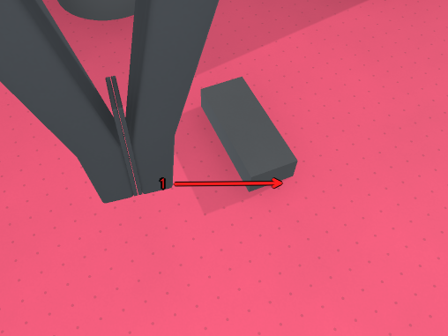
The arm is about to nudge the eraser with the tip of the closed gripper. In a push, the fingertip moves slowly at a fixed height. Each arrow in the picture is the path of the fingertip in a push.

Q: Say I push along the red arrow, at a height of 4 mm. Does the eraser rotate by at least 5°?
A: Yes
